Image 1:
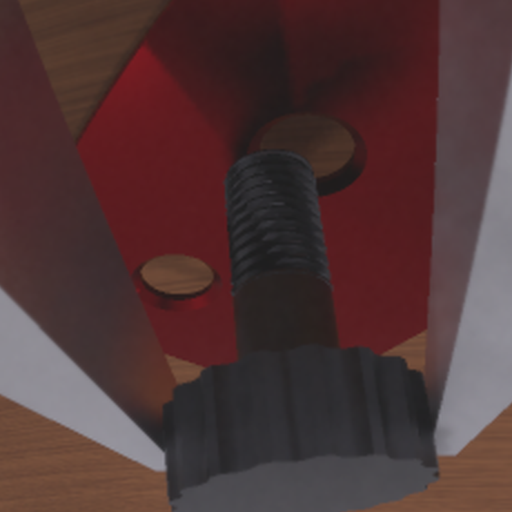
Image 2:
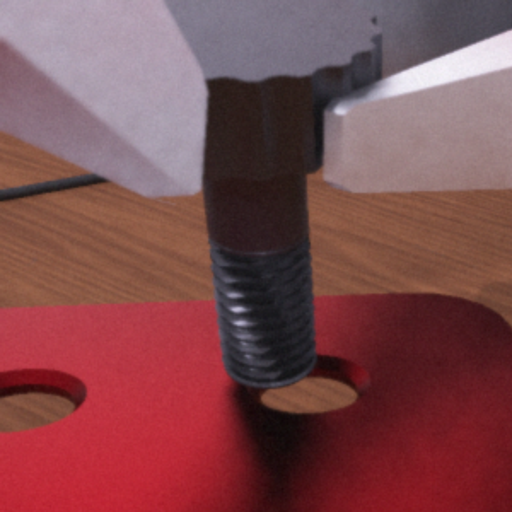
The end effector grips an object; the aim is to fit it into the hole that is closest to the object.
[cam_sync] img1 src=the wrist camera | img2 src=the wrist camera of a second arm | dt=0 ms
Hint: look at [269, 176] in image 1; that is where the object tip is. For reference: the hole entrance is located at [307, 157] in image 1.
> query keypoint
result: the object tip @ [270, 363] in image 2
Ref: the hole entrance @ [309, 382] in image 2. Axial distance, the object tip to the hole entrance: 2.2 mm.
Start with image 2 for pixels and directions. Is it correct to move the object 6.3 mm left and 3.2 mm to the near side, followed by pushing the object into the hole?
No. That move goes the wrong way. Swing the object's tail end 9 degrees to the far side, pivoting on its tip. Shift the object 6.3 mm right and 3.2 mm to the near side. Then guide it straight in.
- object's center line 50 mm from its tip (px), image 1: [298, 437]
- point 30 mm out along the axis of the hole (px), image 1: [307, 282]
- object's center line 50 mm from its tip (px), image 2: [246, 83]
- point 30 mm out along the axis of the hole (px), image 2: [303, 215]
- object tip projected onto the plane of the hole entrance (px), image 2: [271, 374]
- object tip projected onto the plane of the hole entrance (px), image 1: [269, 168]
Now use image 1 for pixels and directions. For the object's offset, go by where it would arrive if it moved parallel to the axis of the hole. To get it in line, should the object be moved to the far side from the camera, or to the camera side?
To the camera side, 2.9 mm.
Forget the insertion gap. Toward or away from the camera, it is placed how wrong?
Too far away from the camera
